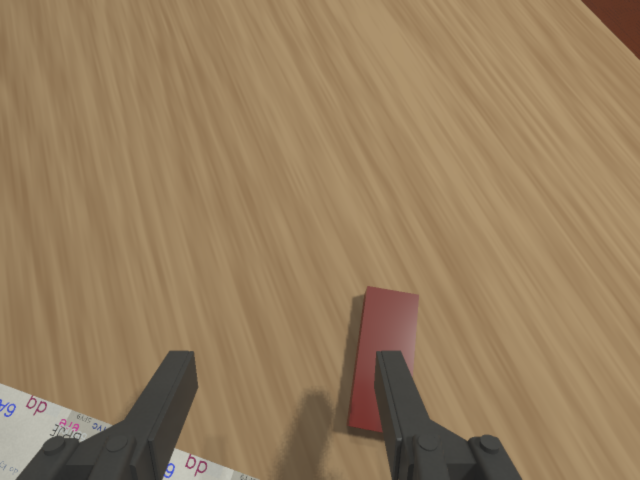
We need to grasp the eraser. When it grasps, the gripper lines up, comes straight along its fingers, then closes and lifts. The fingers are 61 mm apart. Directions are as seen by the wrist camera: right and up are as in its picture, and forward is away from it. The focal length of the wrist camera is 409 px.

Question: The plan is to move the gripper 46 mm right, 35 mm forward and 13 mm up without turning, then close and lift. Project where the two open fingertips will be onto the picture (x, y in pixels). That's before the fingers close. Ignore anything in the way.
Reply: [329, 311] and [471, 311]

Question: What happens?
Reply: The fingers miss it, and close on air.

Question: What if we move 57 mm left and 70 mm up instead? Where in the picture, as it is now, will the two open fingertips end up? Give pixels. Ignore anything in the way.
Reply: [29, 164] and [208, 165]

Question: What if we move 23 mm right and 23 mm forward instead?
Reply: [273, 350] and [425, 350]

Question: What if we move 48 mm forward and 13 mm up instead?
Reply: [228, 306] and [360, 306]
